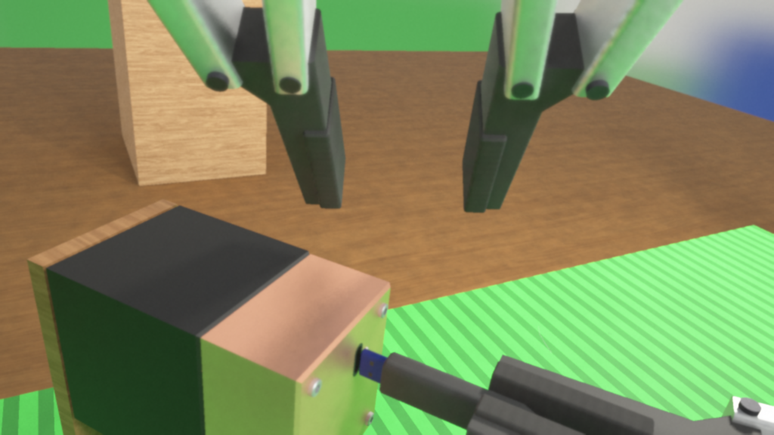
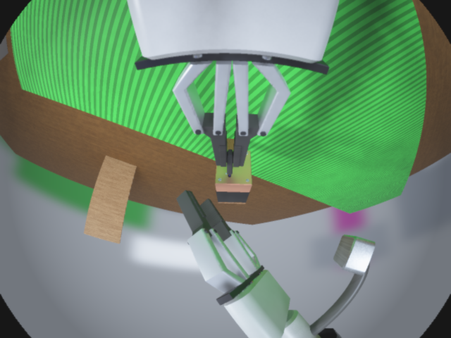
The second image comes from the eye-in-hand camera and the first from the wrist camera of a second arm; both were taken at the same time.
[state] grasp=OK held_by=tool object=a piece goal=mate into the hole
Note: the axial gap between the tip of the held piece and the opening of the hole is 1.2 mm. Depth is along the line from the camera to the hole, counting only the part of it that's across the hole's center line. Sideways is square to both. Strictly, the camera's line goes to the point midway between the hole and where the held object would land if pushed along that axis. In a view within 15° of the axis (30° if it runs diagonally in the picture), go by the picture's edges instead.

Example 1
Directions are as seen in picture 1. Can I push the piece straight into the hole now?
Yes. It's lined up and straight, so slide it straight in.
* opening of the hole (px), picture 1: [357, 359]
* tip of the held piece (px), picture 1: [361, 361]
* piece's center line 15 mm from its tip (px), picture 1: [415, 383]
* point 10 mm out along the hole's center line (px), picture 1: [392, 374]
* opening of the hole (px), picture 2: [229, 173]
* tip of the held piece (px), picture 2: [229, 173]
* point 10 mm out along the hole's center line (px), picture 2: [229, 170]
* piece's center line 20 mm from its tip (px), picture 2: [229, 165]
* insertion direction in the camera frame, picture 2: [0.01, 0.47, 0.88]
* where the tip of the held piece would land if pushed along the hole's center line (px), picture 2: [229, 173]
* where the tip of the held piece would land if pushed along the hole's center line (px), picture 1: [357, 359]
